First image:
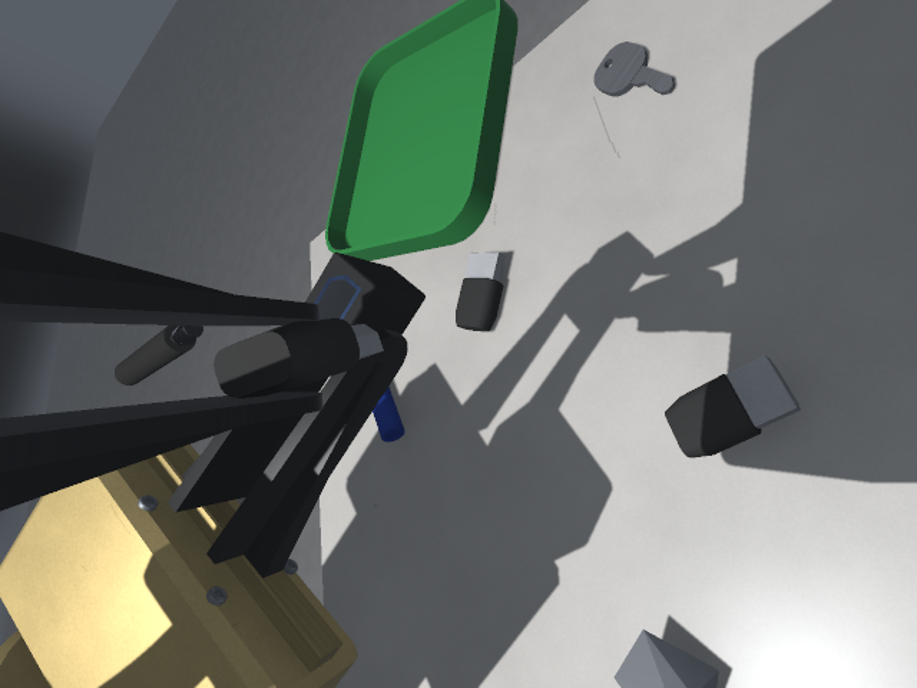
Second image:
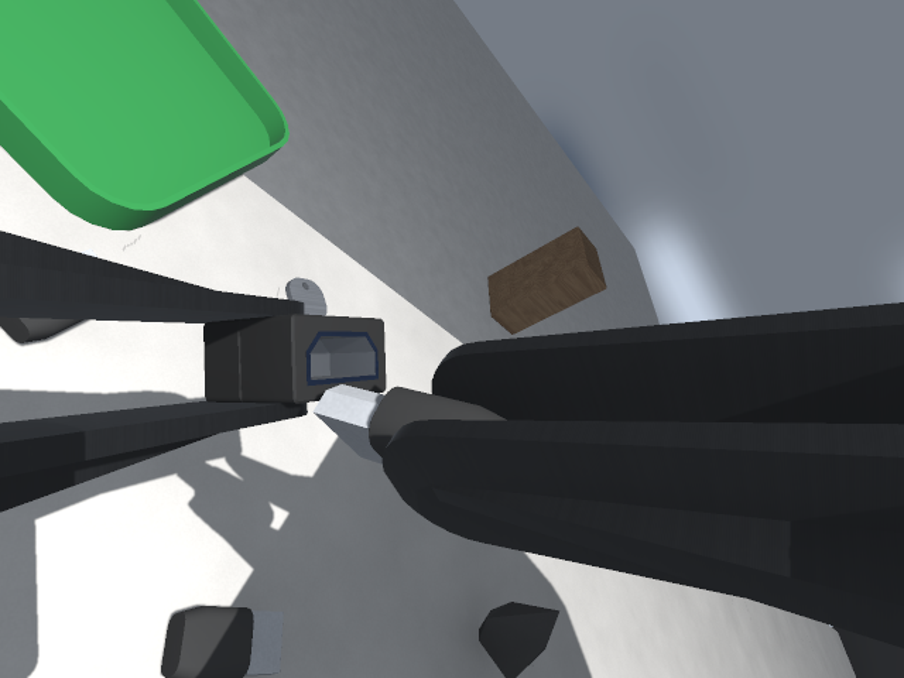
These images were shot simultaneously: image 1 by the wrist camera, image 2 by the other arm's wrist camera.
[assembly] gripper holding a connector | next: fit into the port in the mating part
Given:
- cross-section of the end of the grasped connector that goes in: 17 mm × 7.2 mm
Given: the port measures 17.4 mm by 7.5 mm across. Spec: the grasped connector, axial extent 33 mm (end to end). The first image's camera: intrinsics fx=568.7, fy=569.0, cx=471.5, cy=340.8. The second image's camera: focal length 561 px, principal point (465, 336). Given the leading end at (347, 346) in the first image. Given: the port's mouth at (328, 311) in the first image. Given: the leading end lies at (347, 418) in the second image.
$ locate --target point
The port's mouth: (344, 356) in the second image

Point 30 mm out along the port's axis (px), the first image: (225, 298)
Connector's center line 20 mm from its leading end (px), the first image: (296, 356)
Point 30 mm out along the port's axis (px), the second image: (488, 351)
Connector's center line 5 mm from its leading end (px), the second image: (368, 424)
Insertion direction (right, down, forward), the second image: [-0.87, 0.05, 0.50]
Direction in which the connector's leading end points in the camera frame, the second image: [-0.86, -0.15, 0.49]
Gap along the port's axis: 2 mm
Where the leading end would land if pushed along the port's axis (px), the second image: (337, 417)
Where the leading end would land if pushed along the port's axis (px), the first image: (353, 347)
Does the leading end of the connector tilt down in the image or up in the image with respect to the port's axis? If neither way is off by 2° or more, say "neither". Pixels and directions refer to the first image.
Up
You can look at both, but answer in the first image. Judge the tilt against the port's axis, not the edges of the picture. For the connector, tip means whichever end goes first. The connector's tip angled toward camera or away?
away
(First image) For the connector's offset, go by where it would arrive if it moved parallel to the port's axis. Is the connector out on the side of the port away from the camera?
No
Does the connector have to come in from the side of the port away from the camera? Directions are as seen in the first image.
No
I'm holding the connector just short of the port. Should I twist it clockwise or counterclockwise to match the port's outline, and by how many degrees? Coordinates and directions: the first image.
Counterclockwise, 36.5 degrees.
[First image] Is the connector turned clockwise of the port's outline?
Yes.
